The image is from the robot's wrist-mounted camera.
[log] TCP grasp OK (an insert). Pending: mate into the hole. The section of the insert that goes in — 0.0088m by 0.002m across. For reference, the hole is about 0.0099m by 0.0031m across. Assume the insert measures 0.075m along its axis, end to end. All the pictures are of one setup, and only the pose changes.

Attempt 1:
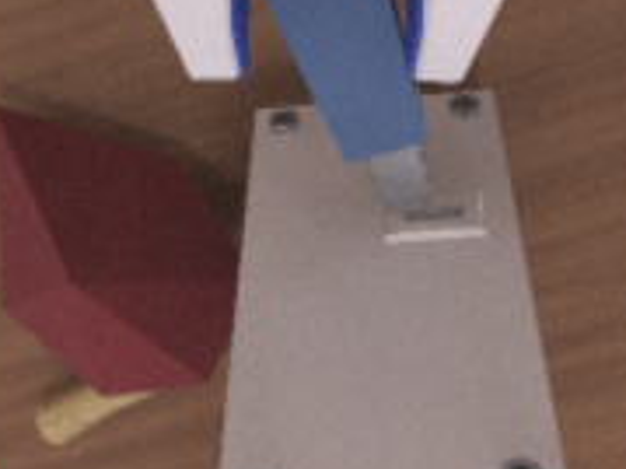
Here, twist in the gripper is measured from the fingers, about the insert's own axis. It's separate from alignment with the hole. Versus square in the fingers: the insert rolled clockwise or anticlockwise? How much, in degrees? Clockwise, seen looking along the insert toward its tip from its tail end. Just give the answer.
clockwise, 2 deg
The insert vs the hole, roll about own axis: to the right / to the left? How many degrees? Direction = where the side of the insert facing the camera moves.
0 deg
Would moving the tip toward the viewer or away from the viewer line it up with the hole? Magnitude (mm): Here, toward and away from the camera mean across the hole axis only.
away, 1.2 mm
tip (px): [411, 210]
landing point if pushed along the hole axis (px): [412, 220]

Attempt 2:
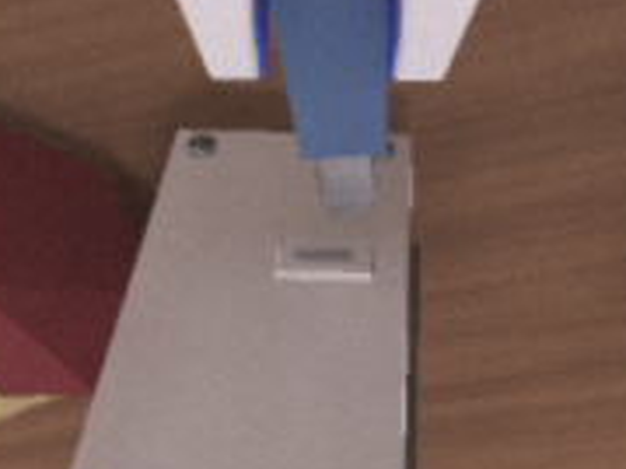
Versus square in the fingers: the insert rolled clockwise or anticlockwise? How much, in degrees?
clockwise, 1 deg
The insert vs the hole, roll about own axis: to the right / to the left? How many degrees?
right, 4 deg
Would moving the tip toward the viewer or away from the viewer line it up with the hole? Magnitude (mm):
toward, 1.1 mm
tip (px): [350, 216]
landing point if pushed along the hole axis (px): [350, 248]

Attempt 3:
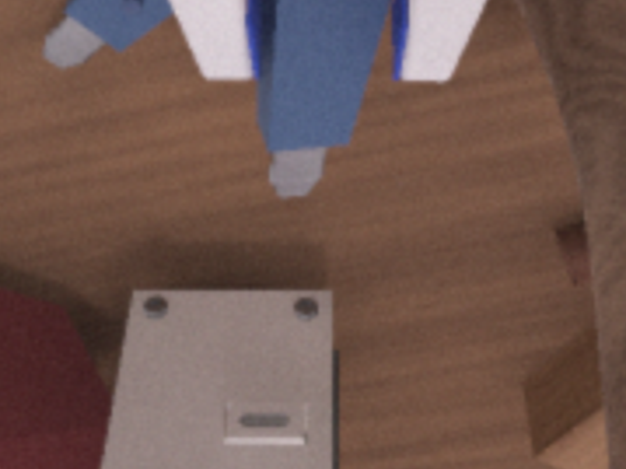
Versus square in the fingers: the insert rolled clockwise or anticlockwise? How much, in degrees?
anticlockwise, 16 deg
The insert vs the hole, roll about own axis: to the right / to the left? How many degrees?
right, 16 deg
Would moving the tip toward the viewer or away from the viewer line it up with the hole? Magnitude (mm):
toward, 1.4 mm
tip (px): [293, 193]
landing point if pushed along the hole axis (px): [296, 412]

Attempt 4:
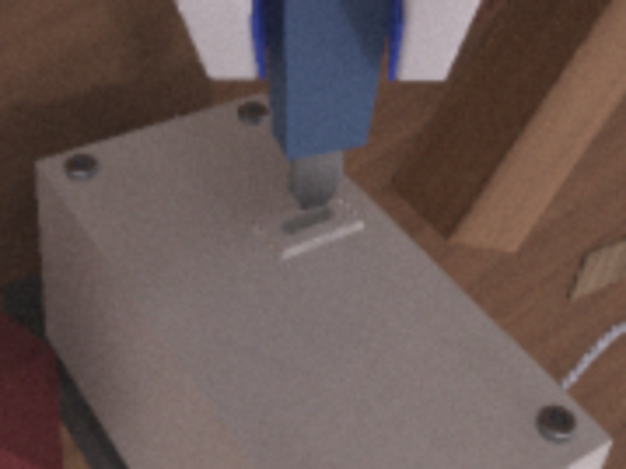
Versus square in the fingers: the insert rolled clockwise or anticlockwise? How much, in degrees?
anticlockwise, 22 deg
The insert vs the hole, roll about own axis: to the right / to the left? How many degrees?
left, 14 deg
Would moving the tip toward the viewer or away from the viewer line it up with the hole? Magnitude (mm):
toward, 3.3 mm
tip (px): [314, 205]
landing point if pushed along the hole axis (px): [314, 206]

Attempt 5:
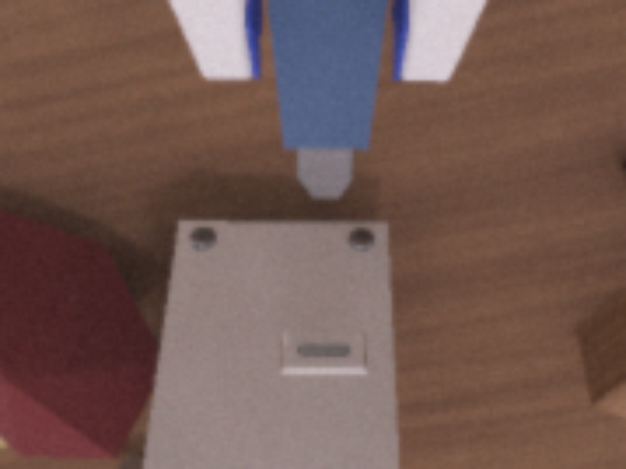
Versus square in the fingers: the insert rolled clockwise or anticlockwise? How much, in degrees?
0 deg
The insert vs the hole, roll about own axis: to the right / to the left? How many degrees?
0 deg
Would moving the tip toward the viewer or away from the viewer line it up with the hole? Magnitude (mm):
0.0 mm
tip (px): [325, 194]
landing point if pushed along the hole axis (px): [324, 349]

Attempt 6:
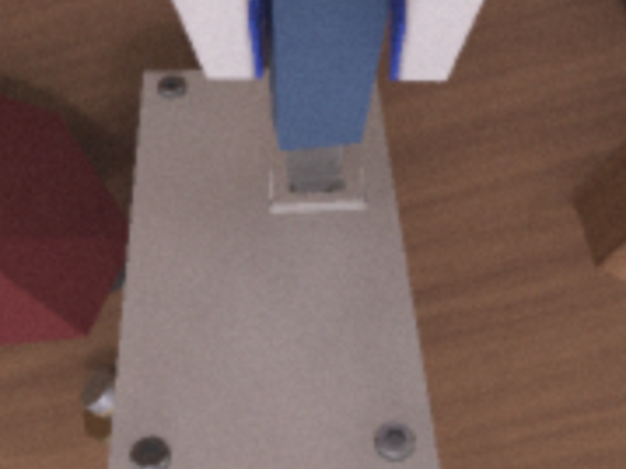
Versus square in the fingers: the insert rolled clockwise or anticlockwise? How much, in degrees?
anticlockwise, 11 deg
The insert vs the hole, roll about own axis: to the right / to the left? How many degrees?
right, 7 deg
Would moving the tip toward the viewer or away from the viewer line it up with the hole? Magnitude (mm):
away, 3.9 mm
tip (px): [312, 190]
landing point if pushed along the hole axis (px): [312, 202]

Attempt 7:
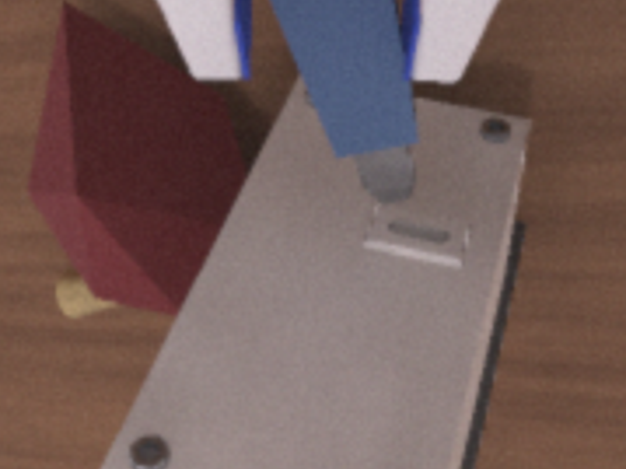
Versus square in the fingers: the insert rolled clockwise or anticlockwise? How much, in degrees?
clockwise, 1 deg
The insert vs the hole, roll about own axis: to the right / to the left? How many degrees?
right, 16 deg
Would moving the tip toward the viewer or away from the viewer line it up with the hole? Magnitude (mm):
toward, 3.4 mm
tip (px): [395, 199]
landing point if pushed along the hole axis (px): [394, 213]

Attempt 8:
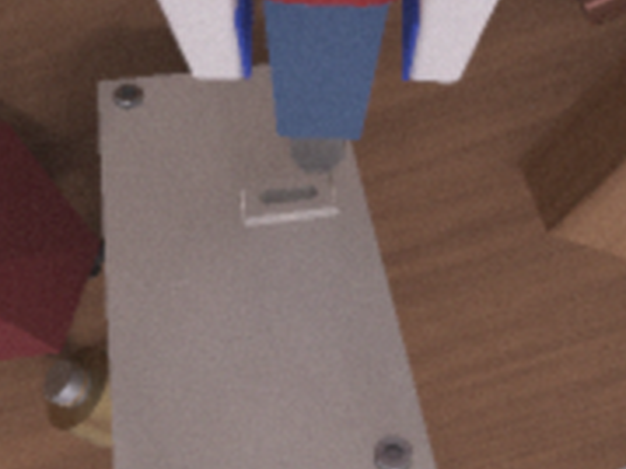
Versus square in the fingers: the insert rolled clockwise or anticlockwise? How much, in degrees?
0 deg
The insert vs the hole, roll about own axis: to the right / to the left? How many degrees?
left, 10 deg
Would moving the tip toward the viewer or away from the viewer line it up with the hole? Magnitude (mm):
toward, 0.9 mm
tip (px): [316, 170]
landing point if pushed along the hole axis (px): [316, 190]
